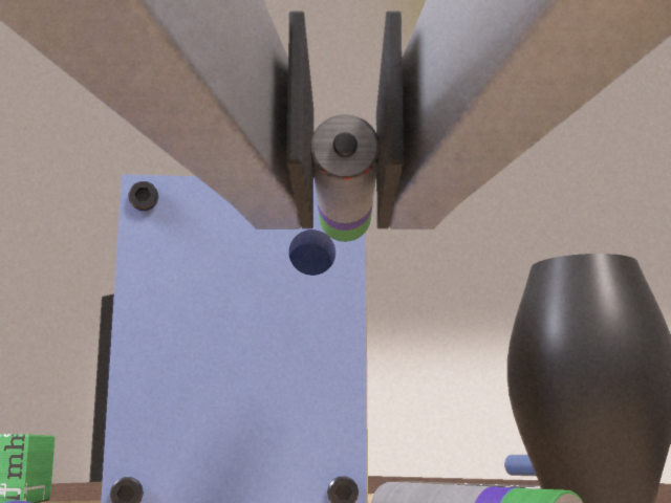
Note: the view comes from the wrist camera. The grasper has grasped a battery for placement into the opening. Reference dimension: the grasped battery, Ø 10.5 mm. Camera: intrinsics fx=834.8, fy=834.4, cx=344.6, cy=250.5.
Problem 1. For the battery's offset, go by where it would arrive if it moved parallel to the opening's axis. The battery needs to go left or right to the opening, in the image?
Left
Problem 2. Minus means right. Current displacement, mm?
-5.1 mm
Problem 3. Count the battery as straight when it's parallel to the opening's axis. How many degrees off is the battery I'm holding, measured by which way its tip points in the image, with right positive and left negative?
5°
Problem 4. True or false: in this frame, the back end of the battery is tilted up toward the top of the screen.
False
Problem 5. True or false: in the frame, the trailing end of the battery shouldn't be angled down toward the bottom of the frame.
True
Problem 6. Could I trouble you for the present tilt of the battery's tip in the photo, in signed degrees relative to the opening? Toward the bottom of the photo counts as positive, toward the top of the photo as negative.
-2°
